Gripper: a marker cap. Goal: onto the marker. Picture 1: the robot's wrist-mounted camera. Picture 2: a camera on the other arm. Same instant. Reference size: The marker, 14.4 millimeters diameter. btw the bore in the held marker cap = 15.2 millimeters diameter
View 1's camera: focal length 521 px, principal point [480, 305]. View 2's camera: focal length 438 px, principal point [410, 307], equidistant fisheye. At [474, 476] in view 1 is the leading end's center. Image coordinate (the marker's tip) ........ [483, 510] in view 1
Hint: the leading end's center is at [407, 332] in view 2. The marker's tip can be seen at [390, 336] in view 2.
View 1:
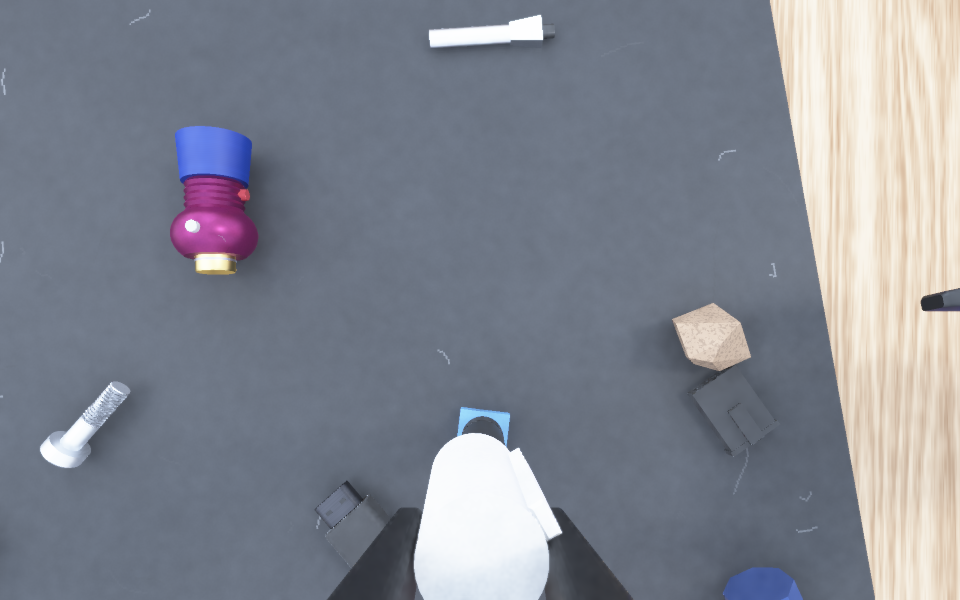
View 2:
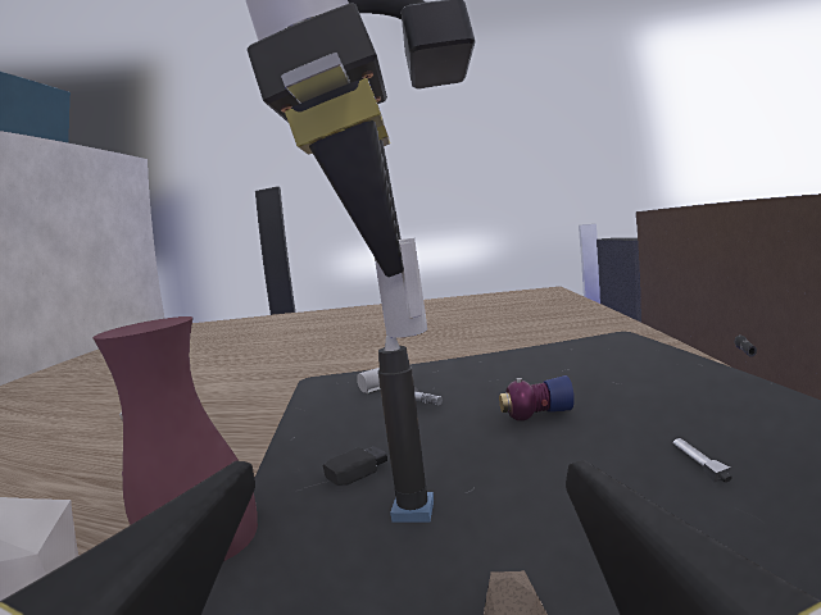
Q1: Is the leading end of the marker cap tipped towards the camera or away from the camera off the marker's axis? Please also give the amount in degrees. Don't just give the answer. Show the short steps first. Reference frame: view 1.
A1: Leading end at [474, 476]
30 mm back along its center line: [479, 529]
If it were straight, that would be at [472, 523]
The difference has a component of 5.7 px away from the camera
At about 6.3 px/mm, that's 5.7 / 6.3 = 0.9 mm
Its back end leans asin(0.9 / 30) = 2° that way, so its leading end points towards the camera
Final answer: 2 degrees towards
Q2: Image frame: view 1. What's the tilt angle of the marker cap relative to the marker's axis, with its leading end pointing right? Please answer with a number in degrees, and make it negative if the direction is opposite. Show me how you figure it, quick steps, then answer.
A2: Leading end at [474, 476]
30 mm back along its center line: [479, 529]
If it were straight, that would be at [472, 523]
The difference has a component of 7.0 px right
At about 6.14 px/mm, that's 7.0 / 6.14 = 1.1 mm
Its back end leans asin(1.1 / 30) = 2° that way, so its leading end points left
Final answer: -2
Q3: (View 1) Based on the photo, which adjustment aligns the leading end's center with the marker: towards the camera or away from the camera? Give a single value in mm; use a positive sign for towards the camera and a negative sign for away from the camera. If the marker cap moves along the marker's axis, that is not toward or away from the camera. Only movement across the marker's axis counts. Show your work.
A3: View 1: leading end at [474, 476], marker at [483, 510]
View 2: leading end at [407, 332], marker at [390, 336]
Let g be the gap along the axis, d the offset away from view 1's camera, and s the offset to the right in view 1
s ≈ -2.2 mm
In view 1 it looks -7.0 mm out along the axis: 0.3 g + 0.95 d + 0.03 s = -7.0
In view 2 it looks 0.9 mm out along the axis: 0.98 g + 0.02 d - 0.2 s = 0.9
Solving: g = 0.6 mm, d = -7.5 mm
Final answer: -7.5
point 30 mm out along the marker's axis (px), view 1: [485, 569]
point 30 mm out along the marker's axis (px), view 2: [382, 270]
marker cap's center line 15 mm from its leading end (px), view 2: [402, 300]
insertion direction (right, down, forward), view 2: [0.11, 0.98, 0.15]
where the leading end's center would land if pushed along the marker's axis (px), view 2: [407, 333]
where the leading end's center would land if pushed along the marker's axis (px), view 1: [474, 475]
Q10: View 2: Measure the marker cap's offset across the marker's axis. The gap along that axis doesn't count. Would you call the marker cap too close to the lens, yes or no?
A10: No
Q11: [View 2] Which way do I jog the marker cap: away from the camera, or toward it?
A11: toward
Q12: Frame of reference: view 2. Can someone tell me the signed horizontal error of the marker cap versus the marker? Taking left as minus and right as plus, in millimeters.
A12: +7.7 mm
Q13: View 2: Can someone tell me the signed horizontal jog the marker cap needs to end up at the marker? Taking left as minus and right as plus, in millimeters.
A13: -7.7 mm
